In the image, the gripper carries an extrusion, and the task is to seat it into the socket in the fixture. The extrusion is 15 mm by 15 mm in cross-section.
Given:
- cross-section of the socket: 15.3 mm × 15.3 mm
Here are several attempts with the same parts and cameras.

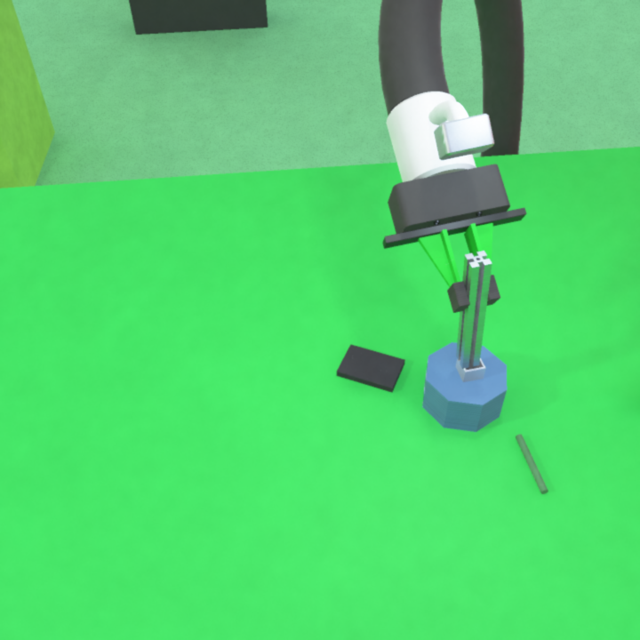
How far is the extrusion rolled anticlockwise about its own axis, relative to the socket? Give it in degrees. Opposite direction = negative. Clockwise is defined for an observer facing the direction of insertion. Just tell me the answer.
0
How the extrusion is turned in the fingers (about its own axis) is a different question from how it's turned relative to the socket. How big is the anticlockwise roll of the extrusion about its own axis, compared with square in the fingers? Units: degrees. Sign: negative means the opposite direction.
0
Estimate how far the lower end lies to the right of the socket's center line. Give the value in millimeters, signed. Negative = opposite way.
-3.5
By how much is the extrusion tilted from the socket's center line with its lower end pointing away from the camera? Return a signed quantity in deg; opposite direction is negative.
2
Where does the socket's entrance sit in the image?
(471, 361)
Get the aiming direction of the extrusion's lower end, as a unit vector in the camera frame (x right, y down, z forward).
[0.09, 0.70, 0.71]

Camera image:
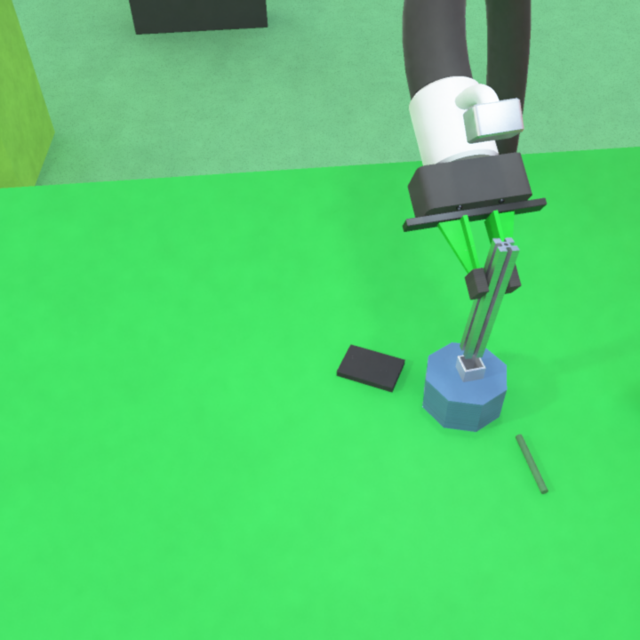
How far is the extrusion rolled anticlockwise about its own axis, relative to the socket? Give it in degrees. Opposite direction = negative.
-1
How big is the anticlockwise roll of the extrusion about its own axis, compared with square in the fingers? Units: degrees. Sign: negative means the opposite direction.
-2
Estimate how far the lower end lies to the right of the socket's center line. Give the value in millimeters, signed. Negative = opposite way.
-2.3
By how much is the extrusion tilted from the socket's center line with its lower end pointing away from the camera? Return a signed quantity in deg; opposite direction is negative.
-3
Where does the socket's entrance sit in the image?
(471, 361)
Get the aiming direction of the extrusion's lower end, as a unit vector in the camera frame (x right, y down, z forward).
[-0.07, 0.72, 0.69]

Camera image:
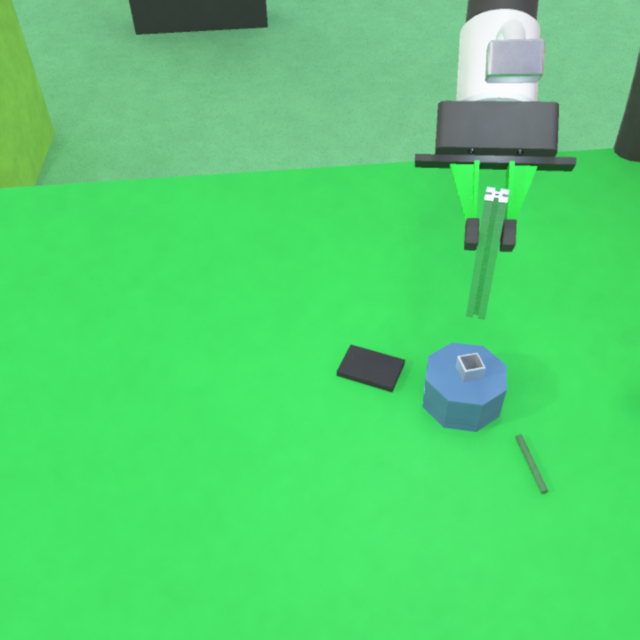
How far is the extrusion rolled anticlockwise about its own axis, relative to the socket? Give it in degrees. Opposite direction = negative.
-29
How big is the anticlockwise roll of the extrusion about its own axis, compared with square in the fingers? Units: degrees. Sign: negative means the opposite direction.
-8
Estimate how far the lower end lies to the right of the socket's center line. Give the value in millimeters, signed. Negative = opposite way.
-4.2
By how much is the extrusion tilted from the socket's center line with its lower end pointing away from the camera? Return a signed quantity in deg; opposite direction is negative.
1
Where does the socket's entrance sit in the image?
(471, 361)
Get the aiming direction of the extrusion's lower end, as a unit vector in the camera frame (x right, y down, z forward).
[0.04, 0.71, 0.71]

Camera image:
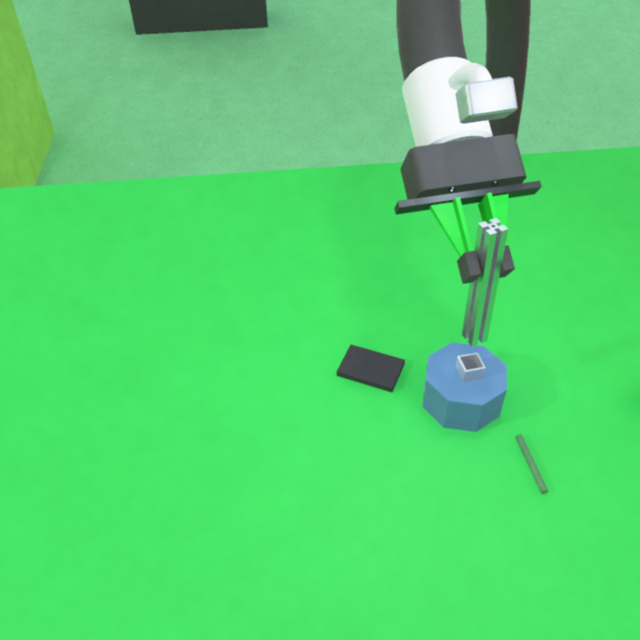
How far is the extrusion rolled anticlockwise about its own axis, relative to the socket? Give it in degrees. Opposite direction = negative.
11
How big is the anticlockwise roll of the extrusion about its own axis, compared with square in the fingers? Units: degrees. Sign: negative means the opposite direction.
11
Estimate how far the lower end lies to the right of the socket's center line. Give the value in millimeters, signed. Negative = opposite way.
-1.7
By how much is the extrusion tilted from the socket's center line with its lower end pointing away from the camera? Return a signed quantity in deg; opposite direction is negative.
-1
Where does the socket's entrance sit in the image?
(471, 361)
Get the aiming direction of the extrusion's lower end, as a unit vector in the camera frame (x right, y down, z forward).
[0.04, 0.73, 0.69]

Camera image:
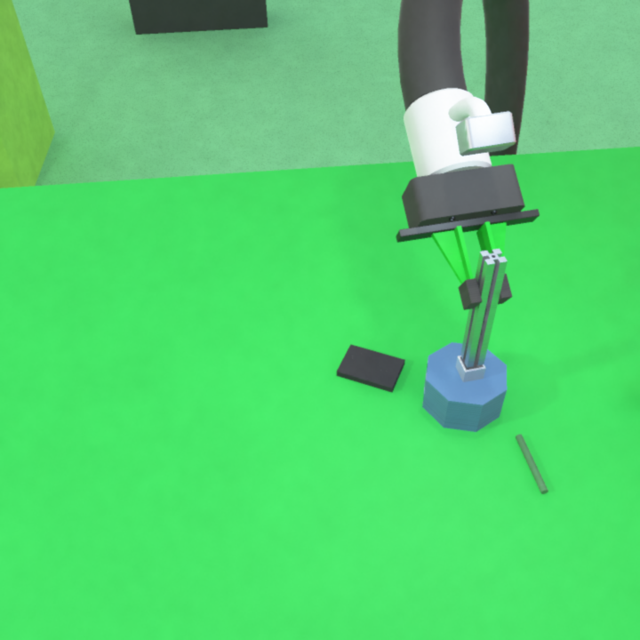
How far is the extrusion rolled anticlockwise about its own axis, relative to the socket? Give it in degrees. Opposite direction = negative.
0
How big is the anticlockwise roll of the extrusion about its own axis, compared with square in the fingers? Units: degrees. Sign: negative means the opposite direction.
0
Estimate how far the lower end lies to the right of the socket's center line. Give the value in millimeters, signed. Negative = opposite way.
0.0
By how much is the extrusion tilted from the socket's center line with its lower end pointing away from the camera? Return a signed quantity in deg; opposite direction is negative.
0
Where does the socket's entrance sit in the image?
(471, 361)
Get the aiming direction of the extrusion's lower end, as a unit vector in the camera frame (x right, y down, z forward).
[0.02, 0.71, 0.70]

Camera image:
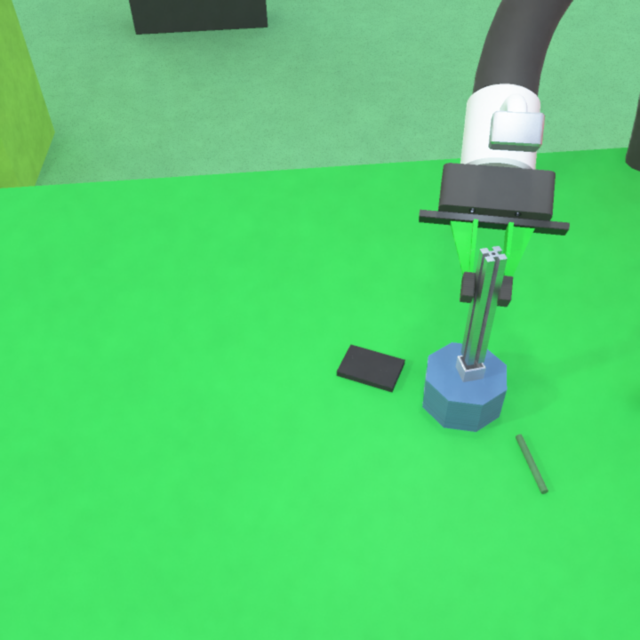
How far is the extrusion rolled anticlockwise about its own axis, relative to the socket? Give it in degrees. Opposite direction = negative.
0
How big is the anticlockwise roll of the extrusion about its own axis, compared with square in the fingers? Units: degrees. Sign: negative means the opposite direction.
23
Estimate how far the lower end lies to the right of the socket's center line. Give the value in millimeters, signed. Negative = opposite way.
-0.1
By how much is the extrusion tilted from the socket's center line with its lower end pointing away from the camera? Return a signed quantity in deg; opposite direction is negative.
0
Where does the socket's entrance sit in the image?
(471, 361)
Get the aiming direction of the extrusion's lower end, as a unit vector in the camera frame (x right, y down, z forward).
[0.02, 0.71, 0.70]

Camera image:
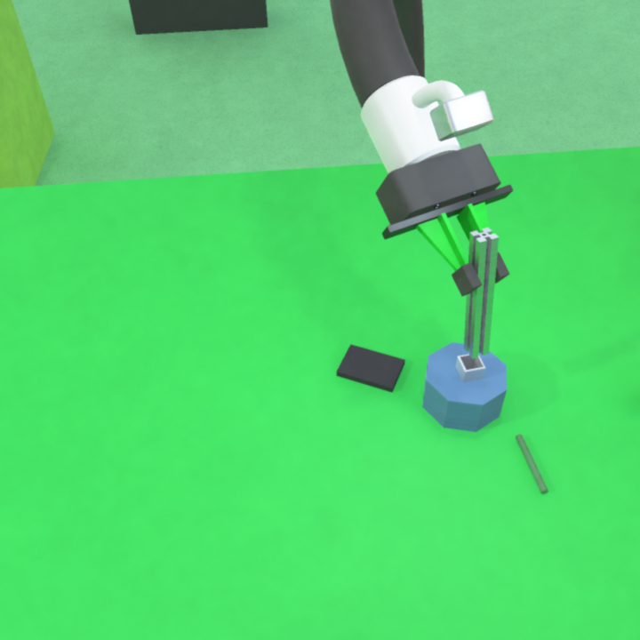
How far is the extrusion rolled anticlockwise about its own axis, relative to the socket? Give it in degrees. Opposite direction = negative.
7
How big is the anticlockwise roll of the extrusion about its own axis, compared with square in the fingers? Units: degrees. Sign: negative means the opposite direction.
-8
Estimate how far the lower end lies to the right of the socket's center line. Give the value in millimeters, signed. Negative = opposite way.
1.8
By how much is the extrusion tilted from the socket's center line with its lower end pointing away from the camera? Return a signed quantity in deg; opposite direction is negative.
-5
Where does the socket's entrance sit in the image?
(471, 361)
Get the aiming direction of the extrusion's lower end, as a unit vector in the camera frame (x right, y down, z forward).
[0.09, 0.78, 0.62]

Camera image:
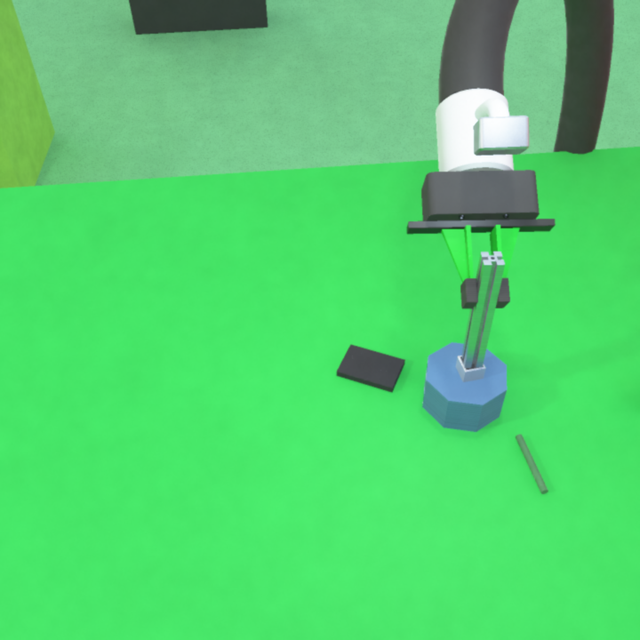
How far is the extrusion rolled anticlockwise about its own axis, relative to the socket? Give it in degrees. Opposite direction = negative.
-12
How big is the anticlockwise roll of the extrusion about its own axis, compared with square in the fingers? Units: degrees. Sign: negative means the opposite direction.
0
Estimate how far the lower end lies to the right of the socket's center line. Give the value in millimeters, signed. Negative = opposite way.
0.1
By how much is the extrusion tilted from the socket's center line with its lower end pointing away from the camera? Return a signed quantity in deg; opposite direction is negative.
0
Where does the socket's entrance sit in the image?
(471, 361)
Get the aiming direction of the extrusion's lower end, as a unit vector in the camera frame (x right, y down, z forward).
[0.02, 0.71, 0.70]
